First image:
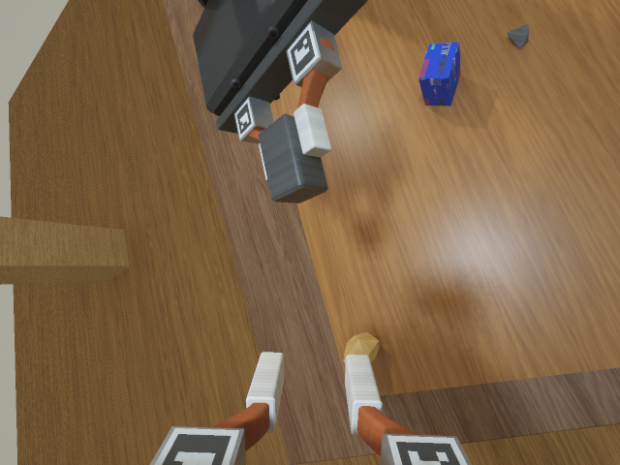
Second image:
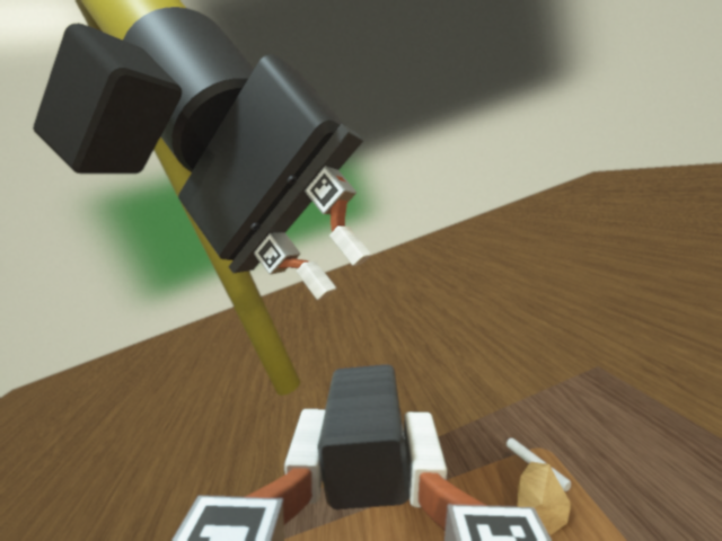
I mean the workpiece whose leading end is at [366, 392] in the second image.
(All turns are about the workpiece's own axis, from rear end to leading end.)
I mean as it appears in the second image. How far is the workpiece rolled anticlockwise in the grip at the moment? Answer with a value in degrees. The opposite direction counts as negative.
7
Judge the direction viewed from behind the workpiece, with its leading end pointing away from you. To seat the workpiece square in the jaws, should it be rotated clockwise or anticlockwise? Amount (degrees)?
clockwise, 7°
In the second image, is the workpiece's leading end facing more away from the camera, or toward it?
away
